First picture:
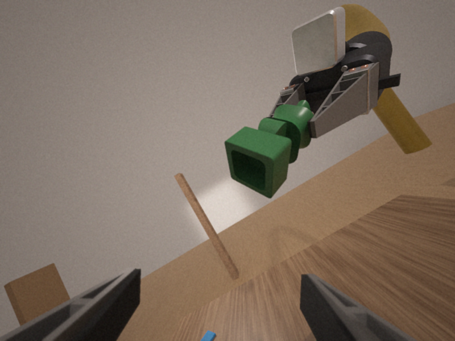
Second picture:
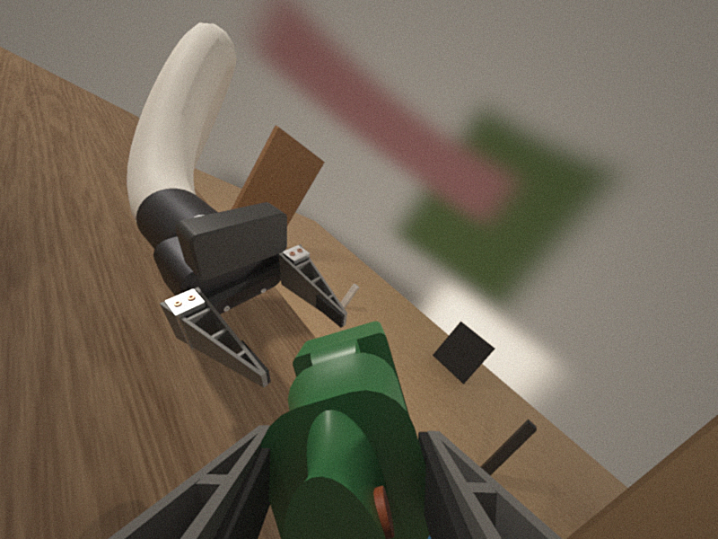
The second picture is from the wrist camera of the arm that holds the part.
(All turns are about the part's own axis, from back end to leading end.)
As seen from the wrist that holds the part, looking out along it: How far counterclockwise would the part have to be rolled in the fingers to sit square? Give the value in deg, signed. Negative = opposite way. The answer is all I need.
-19
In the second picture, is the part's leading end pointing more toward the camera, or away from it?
Away
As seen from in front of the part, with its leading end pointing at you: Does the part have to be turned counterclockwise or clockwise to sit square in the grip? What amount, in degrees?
Counterclockwise, 19°
